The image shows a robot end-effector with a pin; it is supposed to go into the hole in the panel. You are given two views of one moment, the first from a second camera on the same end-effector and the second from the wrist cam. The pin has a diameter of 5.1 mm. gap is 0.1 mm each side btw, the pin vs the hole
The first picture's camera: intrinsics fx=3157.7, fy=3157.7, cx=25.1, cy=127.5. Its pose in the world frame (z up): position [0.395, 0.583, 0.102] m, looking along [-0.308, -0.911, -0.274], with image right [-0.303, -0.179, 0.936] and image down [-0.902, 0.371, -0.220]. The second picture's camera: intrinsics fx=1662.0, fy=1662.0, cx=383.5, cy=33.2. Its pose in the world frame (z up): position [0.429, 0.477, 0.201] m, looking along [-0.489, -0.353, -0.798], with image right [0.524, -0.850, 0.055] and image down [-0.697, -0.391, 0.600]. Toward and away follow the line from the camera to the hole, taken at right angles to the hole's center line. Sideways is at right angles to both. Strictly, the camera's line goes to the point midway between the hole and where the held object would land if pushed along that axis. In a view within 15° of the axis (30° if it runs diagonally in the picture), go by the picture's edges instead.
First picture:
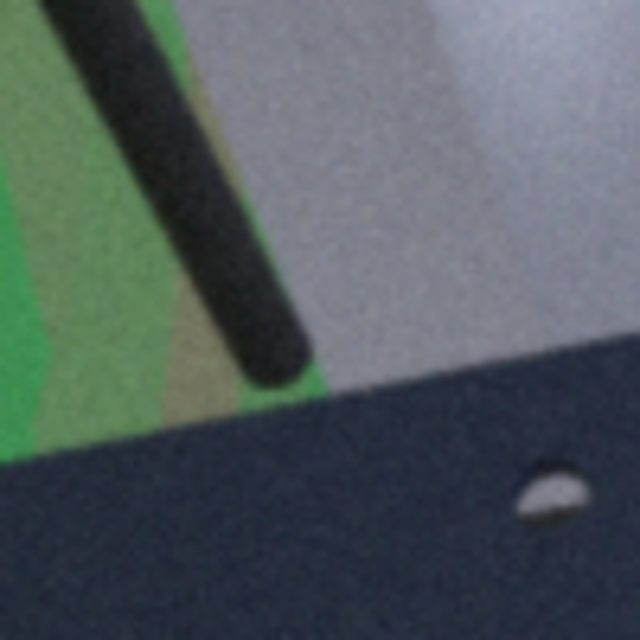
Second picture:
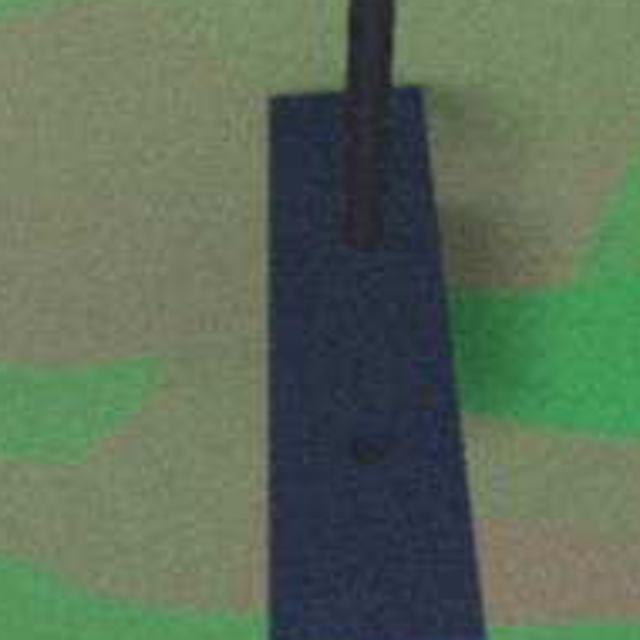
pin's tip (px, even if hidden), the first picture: (279, 364)
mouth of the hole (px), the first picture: (547, 493)
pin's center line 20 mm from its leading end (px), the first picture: (183, 182)
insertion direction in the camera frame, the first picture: [0.35, 0.52, 0.78]
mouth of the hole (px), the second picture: (370, 447)
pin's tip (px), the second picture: (362, 243)
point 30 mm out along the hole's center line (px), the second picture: (352, 273)
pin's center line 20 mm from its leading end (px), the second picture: (367, 114)
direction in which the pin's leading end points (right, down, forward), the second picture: [-0.03, 0.80, 0.60]
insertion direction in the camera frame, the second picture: [0.06, 0.80, 0.60]
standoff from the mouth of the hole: 22 mm
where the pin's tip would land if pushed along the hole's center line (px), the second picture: (374, 368)
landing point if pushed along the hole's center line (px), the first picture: (370, 512)
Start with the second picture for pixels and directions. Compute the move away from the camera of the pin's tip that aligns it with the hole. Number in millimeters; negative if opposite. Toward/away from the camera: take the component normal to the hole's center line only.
-12
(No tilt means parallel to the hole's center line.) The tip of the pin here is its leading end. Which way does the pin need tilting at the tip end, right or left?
Right
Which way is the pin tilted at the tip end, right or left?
Left
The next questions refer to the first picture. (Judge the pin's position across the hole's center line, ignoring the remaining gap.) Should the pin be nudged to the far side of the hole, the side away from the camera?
No
